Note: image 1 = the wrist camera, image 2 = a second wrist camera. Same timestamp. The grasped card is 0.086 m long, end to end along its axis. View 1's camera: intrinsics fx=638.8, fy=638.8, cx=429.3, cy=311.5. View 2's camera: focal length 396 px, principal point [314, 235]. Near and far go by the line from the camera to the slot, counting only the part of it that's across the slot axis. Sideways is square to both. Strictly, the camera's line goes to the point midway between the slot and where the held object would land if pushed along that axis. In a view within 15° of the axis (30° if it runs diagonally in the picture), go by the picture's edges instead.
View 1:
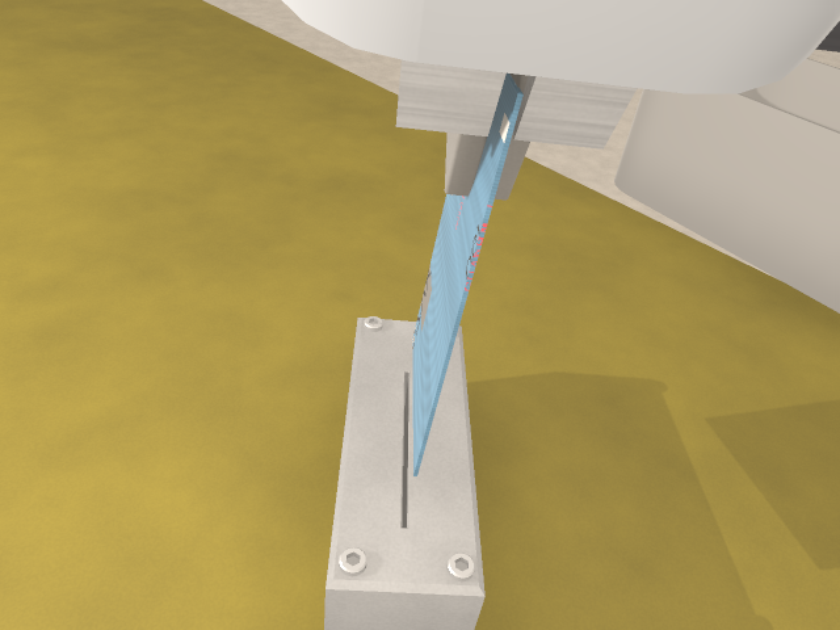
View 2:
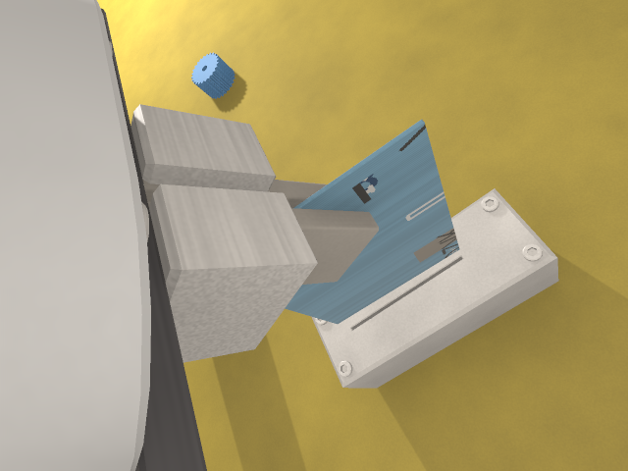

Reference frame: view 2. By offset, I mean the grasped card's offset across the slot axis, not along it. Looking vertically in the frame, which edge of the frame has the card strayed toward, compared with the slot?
The top edge
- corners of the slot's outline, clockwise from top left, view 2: [353, 326], [458, 257], [460, 260], [354, 328]
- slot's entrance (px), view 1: [406, 439]
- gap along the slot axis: 14.4 mm
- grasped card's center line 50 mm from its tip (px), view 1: [457, 227]

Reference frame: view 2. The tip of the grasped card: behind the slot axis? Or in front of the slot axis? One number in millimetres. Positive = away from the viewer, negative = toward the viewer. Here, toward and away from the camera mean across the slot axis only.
-1.3

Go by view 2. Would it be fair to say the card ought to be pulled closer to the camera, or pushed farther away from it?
pushed
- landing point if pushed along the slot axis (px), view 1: [409, 436]
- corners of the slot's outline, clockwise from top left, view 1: [405, 373], [409, 374], [407, 523], [402, 522]
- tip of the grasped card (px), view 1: [414, 399]
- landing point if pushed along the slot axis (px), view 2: [408, 294]
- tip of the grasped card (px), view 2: [396, 287]
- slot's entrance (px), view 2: [404, 294]
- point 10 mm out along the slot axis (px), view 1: [409, 414]
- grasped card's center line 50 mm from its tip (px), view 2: [356, 253]

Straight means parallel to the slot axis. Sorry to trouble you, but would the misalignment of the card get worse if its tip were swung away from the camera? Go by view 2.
Yes

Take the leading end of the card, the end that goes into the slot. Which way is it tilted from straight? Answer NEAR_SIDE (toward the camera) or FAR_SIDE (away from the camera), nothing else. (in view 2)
FAR_SIDE
